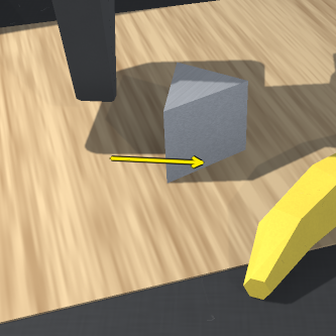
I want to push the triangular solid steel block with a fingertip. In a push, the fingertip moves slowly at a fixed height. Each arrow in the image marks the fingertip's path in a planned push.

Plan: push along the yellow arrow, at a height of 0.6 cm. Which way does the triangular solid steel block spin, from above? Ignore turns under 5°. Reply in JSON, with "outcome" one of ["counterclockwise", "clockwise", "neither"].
{"outcome": "counterclockwise"}
